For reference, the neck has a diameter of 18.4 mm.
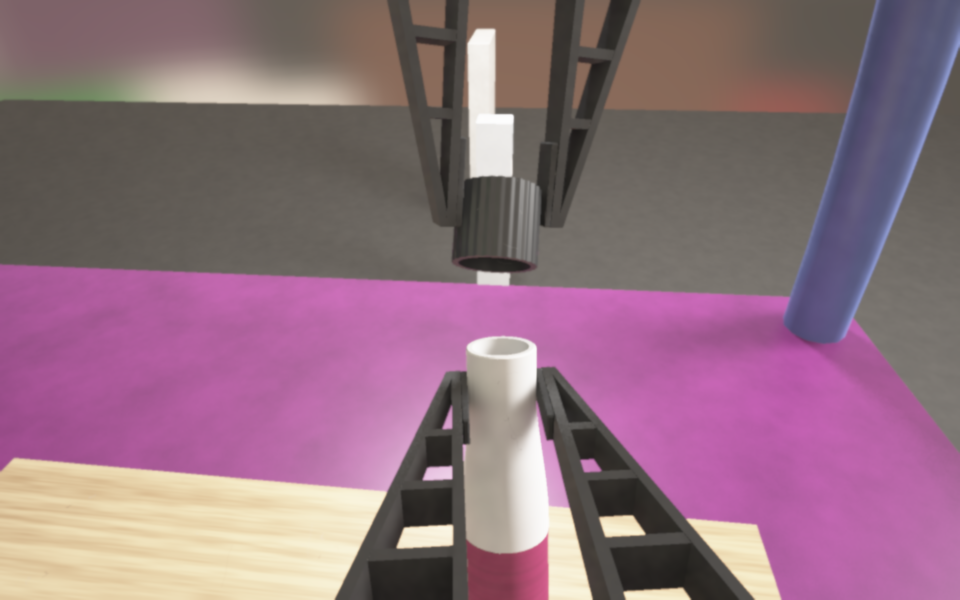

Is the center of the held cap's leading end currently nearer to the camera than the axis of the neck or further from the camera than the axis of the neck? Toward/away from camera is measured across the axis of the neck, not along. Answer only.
Further

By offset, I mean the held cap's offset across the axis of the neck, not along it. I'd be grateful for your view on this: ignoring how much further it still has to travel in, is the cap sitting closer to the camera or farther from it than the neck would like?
farther

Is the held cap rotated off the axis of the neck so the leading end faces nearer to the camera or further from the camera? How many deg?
Nearer, 21°

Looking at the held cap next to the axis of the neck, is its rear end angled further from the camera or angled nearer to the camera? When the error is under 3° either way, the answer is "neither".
Further
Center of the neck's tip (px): [500, 346]
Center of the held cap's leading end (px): [494, 265]
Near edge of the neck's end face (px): [501, 357]
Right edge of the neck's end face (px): [535, 345]
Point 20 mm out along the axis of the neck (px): [499, 271]
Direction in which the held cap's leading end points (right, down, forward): [-0.06, 0.99, -0.14]
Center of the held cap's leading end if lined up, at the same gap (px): [499, 267]
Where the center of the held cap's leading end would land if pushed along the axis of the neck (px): [496, 341]
